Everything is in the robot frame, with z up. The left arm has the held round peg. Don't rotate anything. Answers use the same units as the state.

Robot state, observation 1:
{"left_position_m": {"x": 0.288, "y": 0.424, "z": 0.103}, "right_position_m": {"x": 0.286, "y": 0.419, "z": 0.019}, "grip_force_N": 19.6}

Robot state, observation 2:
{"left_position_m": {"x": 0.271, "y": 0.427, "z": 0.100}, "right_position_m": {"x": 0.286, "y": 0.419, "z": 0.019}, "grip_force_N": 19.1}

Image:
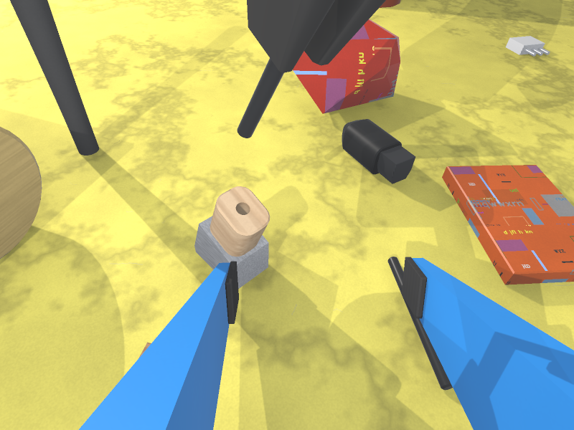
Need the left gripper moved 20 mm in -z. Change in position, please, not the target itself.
{"x": 0.000, "y": 0.000, "z": -0.020}

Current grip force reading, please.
19.1 N
